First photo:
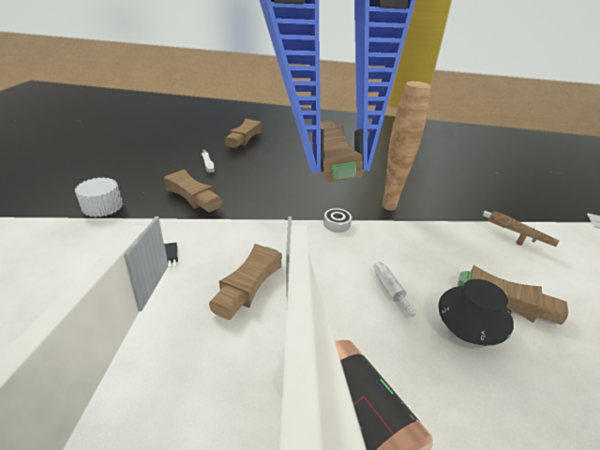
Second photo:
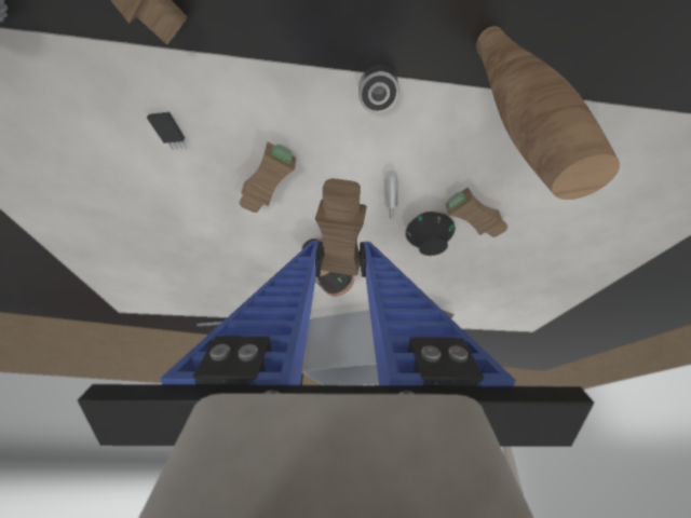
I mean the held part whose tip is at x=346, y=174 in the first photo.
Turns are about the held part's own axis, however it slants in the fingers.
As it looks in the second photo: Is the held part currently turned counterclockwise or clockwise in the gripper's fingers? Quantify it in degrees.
Clockwise, 10°
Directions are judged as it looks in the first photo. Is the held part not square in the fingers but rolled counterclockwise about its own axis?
Yes
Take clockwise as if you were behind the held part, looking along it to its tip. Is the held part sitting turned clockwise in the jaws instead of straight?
Yes
